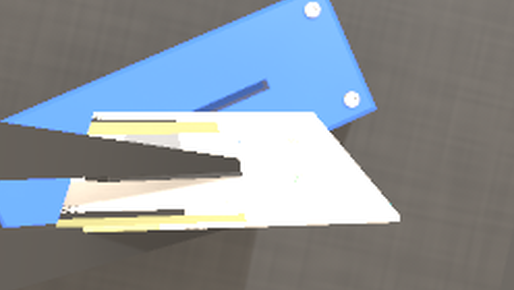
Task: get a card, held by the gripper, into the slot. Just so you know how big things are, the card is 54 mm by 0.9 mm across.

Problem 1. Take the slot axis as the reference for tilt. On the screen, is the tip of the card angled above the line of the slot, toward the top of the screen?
Yes
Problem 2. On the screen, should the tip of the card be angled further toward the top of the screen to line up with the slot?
No
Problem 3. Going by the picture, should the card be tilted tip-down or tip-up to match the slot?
tip-down
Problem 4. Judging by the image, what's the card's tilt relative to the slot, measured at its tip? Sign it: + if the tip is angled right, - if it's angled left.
-4°
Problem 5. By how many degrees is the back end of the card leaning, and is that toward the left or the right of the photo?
4°, toward the right.
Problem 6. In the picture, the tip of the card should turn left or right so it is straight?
right
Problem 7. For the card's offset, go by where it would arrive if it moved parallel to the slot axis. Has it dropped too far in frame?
No
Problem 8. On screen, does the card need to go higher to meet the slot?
No
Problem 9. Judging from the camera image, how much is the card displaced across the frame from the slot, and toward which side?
9.7 mm toward the right
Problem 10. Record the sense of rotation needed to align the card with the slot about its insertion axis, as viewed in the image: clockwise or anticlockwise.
anticlockwise
